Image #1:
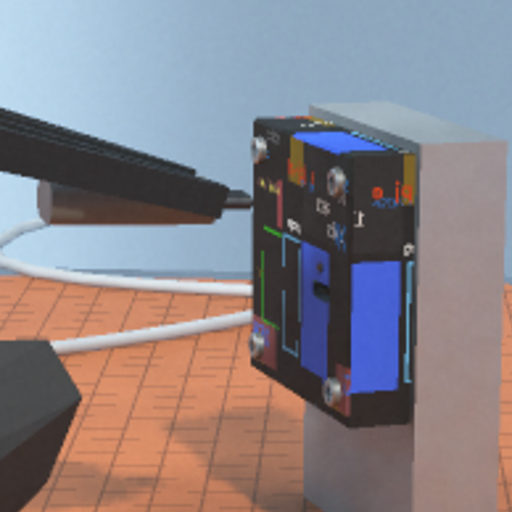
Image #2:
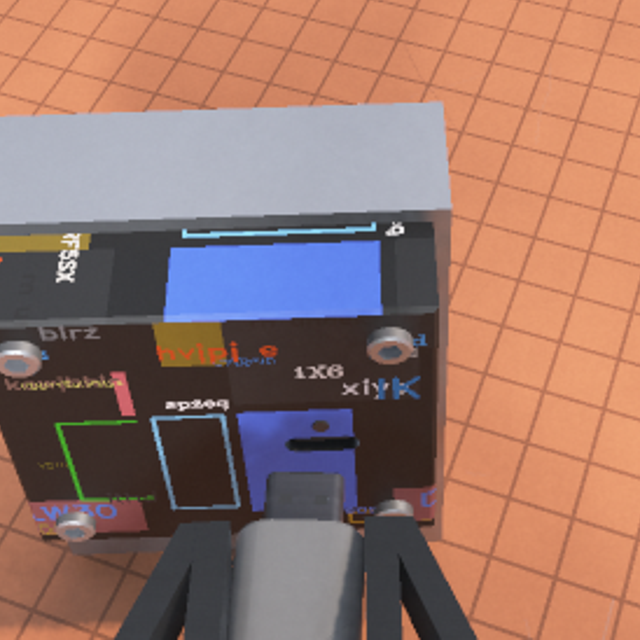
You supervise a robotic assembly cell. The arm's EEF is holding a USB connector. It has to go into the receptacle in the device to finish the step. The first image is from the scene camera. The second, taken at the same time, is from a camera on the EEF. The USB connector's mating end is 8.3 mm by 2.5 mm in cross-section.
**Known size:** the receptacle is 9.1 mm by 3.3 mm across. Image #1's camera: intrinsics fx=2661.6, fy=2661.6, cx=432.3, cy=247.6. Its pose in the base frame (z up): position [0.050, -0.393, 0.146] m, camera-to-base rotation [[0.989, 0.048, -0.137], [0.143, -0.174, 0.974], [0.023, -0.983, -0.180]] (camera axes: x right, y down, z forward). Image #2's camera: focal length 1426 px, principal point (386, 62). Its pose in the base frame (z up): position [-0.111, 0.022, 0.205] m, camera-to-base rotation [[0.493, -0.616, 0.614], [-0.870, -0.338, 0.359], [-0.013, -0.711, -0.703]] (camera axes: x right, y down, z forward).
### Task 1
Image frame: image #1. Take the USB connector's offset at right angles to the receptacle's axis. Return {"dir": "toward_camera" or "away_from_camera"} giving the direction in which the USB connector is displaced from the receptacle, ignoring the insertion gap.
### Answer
{"dir": "toward_camera"}
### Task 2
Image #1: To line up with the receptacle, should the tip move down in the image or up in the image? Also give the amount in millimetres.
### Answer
17 mm down
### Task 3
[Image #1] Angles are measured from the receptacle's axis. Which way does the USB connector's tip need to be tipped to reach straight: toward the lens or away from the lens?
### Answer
Away from the lens, by 3°.
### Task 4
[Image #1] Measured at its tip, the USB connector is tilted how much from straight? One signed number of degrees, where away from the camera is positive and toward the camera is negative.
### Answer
-3°
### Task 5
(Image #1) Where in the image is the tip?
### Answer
(246, 199)
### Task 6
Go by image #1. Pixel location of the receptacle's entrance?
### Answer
(320, 291)
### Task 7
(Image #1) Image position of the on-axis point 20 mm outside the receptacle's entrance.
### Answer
(216, 297)
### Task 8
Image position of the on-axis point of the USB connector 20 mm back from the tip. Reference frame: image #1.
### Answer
(138, 200)
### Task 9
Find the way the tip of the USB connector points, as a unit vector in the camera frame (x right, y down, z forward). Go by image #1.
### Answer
[0.94, -0.01, 0.34]
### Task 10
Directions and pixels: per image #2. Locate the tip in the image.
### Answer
(306, 476)
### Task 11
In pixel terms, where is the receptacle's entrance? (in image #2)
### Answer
(322, 444)
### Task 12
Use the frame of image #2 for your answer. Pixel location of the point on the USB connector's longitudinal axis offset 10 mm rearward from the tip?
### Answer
(299, 565)
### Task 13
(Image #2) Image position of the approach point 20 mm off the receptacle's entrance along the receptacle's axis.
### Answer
(322, 603)
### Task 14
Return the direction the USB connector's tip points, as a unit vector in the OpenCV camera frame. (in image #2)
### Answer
[0.03, -0.68, 0.73]
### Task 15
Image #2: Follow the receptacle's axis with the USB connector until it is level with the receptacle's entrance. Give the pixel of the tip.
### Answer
(307, 363)
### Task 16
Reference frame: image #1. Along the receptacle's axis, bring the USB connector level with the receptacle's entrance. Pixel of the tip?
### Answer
(320, 196)
